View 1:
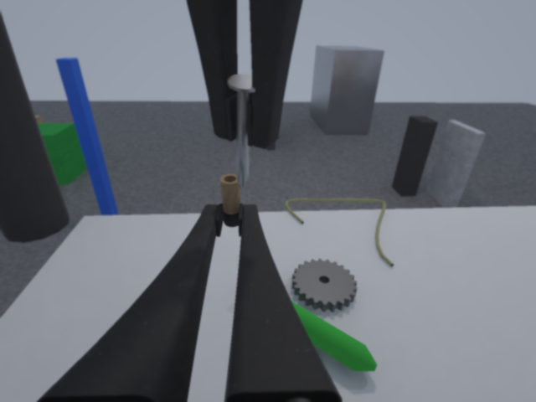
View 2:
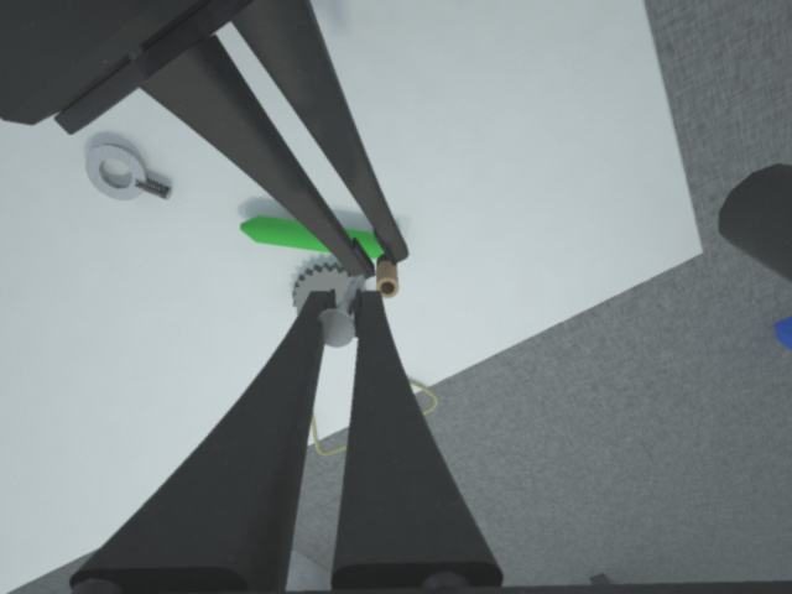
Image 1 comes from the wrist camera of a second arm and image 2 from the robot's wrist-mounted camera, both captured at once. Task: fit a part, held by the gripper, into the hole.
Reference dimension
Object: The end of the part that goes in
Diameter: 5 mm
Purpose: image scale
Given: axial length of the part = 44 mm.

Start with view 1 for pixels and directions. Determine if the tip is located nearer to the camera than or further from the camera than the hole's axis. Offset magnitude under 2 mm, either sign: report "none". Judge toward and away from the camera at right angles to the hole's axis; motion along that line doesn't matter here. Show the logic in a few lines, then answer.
View 1: tip at [241, 189], hole at [229, 178]
View 2: tip at [362, 275], hole at [387, 288]
Let g be the gap along the axis, d the offset away from view 1's camera, and s the offset to the right in view 1
s ≈ 4.6 mm
In view 1 it looks -4.6 mm out along the axis: 0.86 g + 0.52 d - 0.01 s = -4.6
In view 2 it looks -8.8 mm across the axis (right is positive): 0.54 d - 0.84 s = -8.8
Solving: g = 0.2 mm, d = -9.1 mm
So: nearer

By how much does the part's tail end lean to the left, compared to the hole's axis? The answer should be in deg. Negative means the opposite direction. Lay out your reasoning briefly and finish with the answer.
Tip at [241, 189]
30 mm back along its center line: [244, 123]
If it were straight, that would be at [238, 117]
The difference has a component of 4.6 px to the right
At about 2.92 px/mm, that's 4.6 / 2.92 = 1.6 mm
Its tail end leans asin(1.6 / 30) = 3° that way, so its tip points to the left
So: -3

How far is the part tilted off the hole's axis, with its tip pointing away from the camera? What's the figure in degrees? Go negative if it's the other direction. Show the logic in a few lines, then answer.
If it were straight, the part would be seen about 57° from end-on
It's seen about 48° from end-on
Its tail end leans 57 - 48 = 9° nearer to the camera, so its tip points further from the camera
So: 9

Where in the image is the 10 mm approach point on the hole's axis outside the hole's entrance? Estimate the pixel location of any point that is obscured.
[228, 157]

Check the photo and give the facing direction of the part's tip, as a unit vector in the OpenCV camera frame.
[-0.08, 0.71, 0.70]

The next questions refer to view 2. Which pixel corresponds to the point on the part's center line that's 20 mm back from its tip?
[351, 296]

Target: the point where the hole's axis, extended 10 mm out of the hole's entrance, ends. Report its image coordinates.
[387, 300]

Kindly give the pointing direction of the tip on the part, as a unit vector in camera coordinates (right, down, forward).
[0.11, -0.38, 0.92]

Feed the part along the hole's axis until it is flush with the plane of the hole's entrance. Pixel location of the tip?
[362, 275]

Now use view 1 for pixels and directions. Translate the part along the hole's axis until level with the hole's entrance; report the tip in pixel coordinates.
[241, 190]

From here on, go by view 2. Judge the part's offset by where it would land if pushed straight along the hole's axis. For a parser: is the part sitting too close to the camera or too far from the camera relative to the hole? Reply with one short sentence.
It is too close to the camera.

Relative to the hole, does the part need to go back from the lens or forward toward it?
Back from the lens, 4.9 mm.

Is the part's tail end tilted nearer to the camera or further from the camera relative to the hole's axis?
nearer

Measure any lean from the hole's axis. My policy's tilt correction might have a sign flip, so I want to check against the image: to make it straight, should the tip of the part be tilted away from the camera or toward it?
The tip should be tilted toward the camera.
